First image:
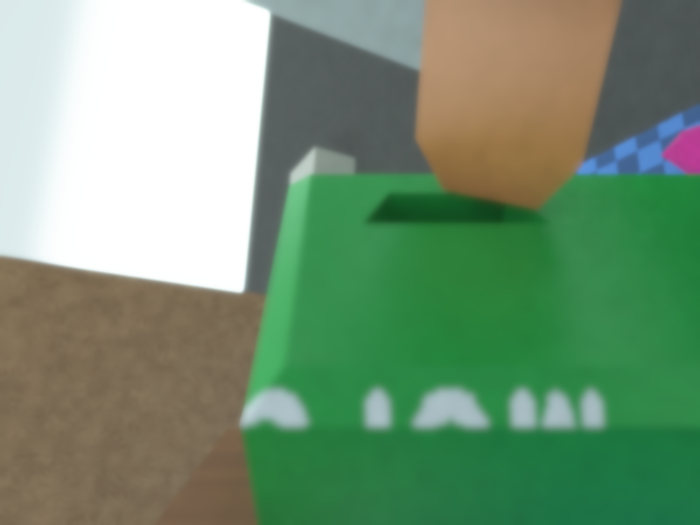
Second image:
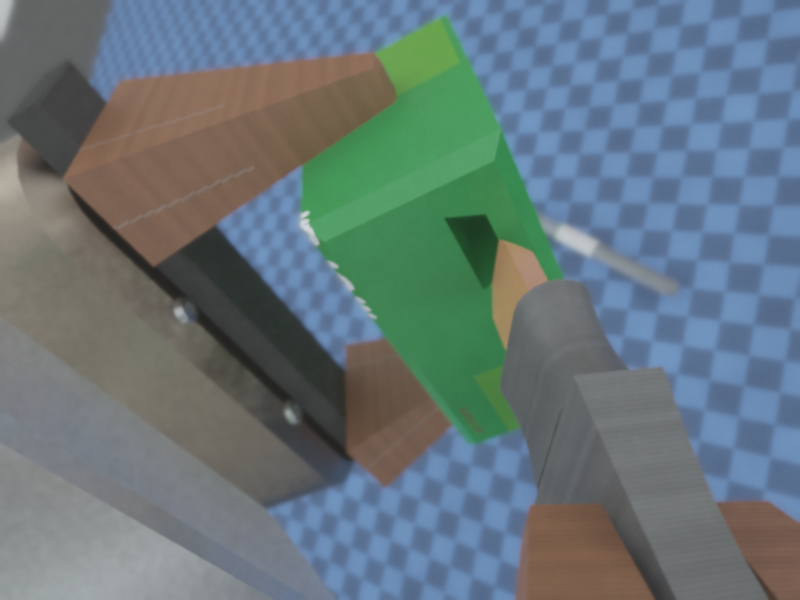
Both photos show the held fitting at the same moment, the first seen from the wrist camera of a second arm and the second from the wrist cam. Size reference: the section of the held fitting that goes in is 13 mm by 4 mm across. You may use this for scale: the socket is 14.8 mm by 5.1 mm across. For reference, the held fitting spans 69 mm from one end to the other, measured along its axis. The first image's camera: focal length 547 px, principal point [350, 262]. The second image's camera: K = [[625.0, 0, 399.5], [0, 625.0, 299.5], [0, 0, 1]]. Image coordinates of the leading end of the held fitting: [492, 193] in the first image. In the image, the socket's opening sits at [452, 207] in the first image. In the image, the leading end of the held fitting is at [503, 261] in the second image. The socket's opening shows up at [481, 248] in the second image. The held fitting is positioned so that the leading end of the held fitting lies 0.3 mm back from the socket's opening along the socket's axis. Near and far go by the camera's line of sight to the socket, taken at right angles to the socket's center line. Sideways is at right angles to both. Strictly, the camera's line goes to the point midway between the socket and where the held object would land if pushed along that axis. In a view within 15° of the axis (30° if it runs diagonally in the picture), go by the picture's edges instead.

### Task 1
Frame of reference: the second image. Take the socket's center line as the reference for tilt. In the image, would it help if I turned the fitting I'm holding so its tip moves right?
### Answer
Yes
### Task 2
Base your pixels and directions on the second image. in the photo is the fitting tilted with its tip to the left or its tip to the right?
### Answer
left
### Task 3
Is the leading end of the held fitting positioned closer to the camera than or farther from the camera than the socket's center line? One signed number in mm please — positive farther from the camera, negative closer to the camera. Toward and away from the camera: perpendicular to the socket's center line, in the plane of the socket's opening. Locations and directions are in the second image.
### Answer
3
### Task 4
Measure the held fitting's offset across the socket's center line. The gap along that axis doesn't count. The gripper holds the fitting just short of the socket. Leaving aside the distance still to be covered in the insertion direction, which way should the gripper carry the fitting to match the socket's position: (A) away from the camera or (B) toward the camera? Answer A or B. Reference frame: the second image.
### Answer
B
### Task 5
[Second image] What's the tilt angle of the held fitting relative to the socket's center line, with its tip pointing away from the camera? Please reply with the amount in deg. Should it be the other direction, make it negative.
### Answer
0
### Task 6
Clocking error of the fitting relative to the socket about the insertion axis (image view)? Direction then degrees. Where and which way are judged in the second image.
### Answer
CW 28 deg
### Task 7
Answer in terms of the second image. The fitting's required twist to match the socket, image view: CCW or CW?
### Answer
CCW
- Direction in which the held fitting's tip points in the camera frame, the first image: [-0.01, 0.85, 0.52]
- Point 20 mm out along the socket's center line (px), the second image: [516, 354]
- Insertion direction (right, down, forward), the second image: [-0.10, -0.67, 0.74]
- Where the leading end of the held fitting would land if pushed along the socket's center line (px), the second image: [503, 260]
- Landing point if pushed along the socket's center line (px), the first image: [492, 196]
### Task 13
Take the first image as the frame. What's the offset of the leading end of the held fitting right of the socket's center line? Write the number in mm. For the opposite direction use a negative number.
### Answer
3
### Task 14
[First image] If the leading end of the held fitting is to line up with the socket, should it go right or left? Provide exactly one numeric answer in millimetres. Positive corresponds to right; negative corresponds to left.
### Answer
-3
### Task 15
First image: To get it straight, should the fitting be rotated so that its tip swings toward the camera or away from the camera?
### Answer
Away from the camera
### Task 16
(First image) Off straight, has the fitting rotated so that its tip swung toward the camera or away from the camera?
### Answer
Toward the camera
